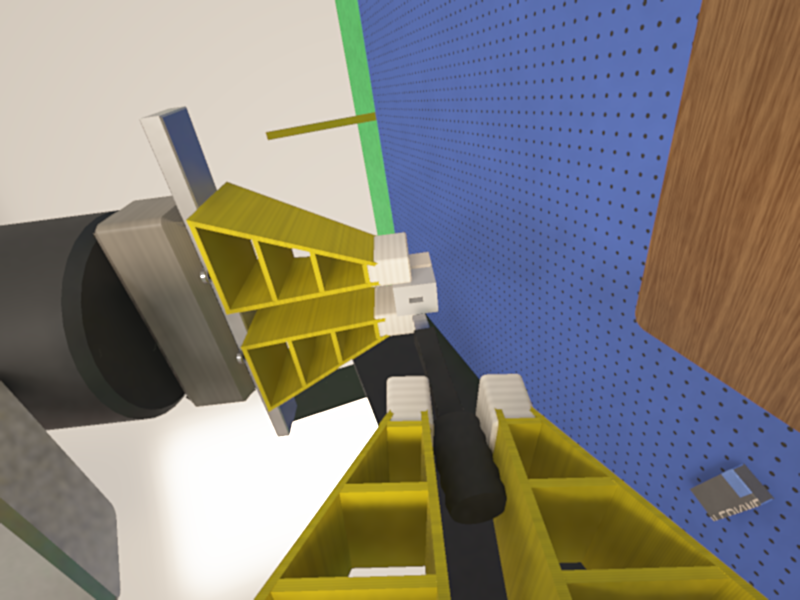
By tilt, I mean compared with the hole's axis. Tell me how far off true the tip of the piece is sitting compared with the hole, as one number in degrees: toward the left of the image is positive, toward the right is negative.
5°

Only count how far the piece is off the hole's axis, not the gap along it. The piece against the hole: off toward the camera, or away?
away

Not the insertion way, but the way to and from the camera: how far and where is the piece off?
1.4 mm too far from the camera
